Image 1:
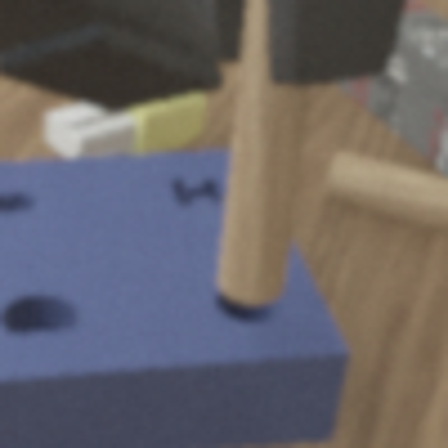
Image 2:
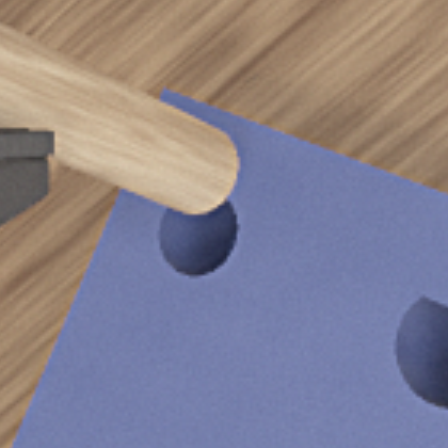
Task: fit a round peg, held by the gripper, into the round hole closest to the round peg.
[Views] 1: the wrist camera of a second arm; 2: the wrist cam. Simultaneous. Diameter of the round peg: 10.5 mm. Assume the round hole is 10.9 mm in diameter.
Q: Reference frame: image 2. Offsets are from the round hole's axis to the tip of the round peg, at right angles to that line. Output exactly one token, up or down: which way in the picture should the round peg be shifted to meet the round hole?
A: down
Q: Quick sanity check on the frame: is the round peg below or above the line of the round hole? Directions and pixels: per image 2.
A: Above
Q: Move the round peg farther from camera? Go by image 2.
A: Yes
